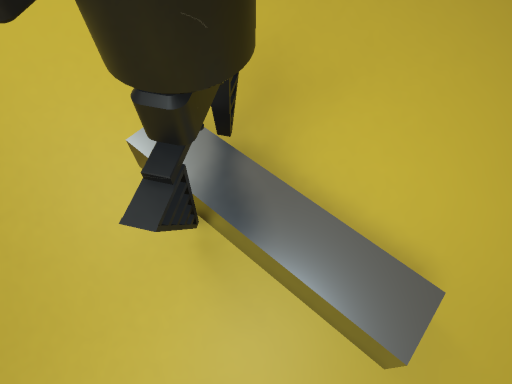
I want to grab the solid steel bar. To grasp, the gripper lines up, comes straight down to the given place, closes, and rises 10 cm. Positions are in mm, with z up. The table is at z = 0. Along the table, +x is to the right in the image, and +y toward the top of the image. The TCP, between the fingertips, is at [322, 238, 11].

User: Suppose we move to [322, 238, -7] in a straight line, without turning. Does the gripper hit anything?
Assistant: Yes.
